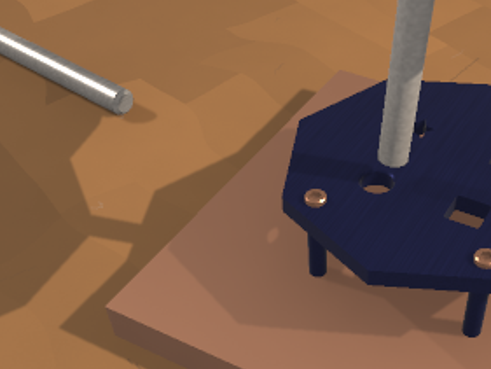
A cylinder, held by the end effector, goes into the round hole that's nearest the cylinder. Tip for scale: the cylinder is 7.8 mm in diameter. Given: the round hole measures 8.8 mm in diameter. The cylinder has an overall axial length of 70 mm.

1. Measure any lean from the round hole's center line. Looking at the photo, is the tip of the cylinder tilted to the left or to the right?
To the left.
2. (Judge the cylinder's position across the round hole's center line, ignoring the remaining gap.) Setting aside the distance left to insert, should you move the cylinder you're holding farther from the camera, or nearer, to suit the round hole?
Nearer
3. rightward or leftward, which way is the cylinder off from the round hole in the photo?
rightward
